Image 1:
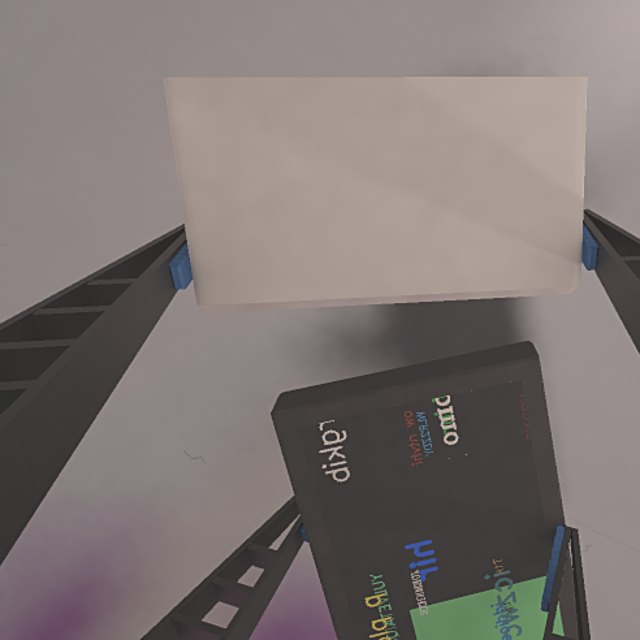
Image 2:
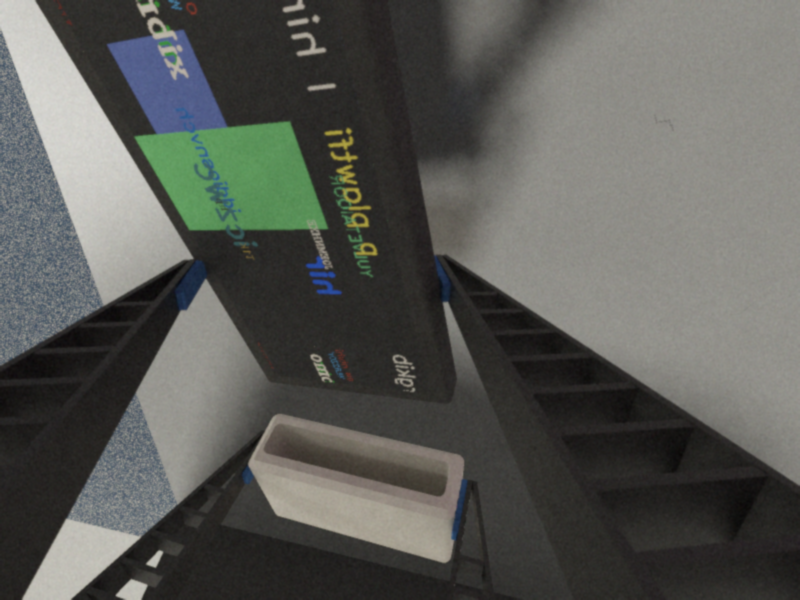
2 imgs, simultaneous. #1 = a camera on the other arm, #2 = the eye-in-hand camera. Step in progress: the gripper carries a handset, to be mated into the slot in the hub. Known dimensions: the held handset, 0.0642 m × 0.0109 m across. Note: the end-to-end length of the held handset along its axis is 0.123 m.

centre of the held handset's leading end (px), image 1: x=407, y=374
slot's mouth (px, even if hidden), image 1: x=400, y=287
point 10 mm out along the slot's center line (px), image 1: x=402, y=331
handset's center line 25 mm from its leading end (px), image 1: x=427, y=462
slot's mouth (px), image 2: x=354, y=457
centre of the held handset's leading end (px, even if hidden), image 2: x=358, y=379
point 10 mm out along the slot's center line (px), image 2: x=350, y=442
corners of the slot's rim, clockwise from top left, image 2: x=277, y=422, x=451, y=463, x=443, y=498, x=261, y=452
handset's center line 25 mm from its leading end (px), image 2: x=336, y=326
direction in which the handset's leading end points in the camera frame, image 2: [0.19, 0.73, 0.65]
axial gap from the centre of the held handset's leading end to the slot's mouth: 26.7 mm
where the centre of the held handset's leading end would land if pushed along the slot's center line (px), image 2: x=366, y=424
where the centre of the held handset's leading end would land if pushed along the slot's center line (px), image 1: x=402, y=269
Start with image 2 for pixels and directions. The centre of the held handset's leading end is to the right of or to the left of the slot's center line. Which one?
right
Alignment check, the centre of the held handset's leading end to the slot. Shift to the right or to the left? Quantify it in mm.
6.5 mm left
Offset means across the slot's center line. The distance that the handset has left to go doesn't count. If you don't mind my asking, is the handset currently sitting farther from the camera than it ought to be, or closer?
farther
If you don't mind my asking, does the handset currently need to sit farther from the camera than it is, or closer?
closer
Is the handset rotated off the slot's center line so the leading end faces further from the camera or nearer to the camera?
nearer
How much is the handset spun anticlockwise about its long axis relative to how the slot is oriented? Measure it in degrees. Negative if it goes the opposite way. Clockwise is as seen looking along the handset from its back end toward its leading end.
0
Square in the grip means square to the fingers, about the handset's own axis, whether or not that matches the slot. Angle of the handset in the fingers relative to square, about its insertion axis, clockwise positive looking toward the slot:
+23°
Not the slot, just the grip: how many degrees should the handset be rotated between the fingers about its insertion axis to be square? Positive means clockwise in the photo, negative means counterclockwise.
-23°
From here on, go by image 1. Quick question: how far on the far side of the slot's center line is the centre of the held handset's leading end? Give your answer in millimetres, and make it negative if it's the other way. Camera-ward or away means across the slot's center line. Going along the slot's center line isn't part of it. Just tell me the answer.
13.5
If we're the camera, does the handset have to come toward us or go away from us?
toward us
